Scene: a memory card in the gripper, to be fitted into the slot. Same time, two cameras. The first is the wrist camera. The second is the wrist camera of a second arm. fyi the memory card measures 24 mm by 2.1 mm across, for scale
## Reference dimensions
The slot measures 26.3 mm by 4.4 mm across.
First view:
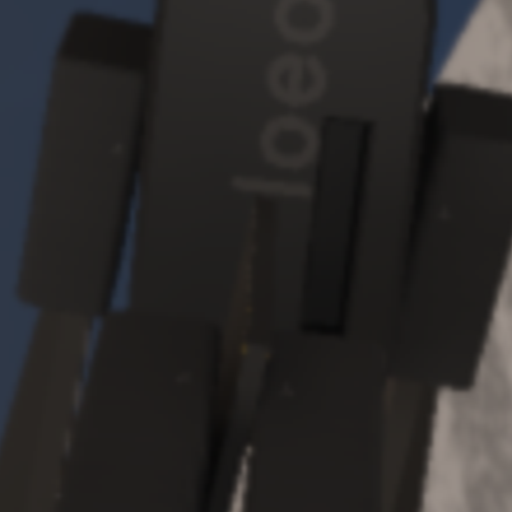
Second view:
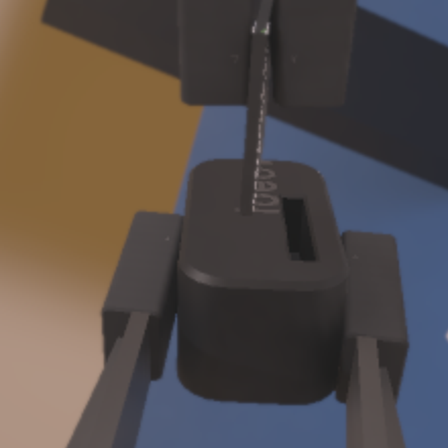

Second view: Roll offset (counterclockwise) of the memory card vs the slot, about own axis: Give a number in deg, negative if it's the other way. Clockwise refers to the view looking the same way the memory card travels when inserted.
-6
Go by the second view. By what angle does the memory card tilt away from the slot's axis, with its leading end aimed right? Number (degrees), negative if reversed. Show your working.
Leading end at [252, 178]
30 mm back along its center line: [265, 16]
If it were straight, that would be at [261, 8]
The difference has a component of 4.6 px right
At about 6.28 px/mm, that's 4.6 / 6.28 = 0.7 mm
Its tail end leans asin(0.7 / 30) = 1° that way, so its leading end points left
Answer: -1
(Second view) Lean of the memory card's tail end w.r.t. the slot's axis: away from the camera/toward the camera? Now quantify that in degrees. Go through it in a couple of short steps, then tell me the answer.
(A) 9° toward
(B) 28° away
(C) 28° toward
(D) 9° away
If it were straight, the memory card would be seen about 67° from end-on
It's seen about 58° from end-on
Its tail end leans 67 - 58 = 9° toward the camera, so its leading end points away from the camera
Answer: A
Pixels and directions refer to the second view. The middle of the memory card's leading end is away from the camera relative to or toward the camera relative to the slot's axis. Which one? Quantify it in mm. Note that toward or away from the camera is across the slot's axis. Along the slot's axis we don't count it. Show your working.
The second view: leading end at [252, 178], slot at [297, 225]
The first view: leading end at [241, 303], slot at [334, 244]
Let g be the gap along the axis, d the offset away from the second view's camera, and s the offset to the right in the second view
s ≈ -8.8 mm
In the second view it looks 7.4 mm out along the axis: 0.9 g + 0.44 d + 0.01 s = 7.4
In the first view it looks 5.3 mm out along the axis: 0.27 g - 0.93 d + 0.25 s = 5.3
Solving: g = 10.7 mm, d = -4.9 mm
Answer: toward, 4.9 mm
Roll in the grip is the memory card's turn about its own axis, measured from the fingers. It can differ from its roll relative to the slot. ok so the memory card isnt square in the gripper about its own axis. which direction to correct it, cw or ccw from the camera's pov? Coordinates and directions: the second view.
ccw
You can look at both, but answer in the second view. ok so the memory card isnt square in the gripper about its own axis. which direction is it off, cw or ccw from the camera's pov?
cw
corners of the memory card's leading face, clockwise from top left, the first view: [256, 194], [277, 199], [227, 406], [207, 402]
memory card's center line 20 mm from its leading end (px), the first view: [234, 399]
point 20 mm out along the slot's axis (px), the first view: [338, 301]
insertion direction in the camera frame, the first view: [0.11, -0.24, 0.96]
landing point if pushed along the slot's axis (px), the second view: [249, 233]
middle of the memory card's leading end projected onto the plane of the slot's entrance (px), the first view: [244, 272]
